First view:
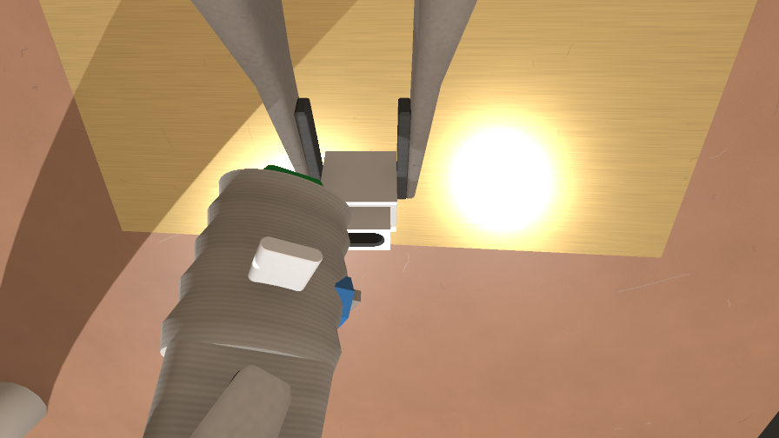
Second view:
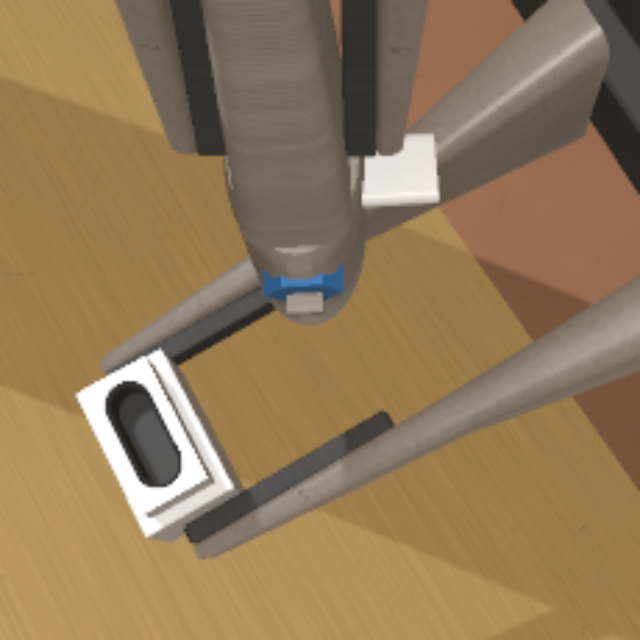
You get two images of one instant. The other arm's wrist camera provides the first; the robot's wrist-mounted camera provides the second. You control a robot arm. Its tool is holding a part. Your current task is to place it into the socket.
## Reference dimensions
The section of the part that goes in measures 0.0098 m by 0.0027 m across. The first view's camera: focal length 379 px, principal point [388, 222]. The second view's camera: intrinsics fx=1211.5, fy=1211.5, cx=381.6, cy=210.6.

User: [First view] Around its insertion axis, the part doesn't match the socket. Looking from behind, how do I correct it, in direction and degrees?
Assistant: Counter-clockwise by 26°

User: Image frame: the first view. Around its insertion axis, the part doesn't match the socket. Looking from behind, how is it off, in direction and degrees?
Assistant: Clockwise by 26°

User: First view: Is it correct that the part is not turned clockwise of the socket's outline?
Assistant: No

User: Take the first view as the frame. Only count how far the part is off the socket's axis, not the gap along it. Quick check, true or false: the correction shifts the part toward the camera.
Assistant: False

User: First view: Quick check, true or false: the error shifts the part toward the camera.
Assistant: True

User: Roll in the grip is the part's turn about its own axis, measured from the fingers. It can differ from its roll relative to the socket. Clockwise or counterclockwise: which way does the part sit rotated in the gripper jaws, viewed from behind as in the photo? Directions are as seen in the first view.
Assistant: Counterclockwise

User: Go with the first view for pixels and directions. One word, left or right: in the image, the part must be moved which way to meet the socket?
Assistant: right
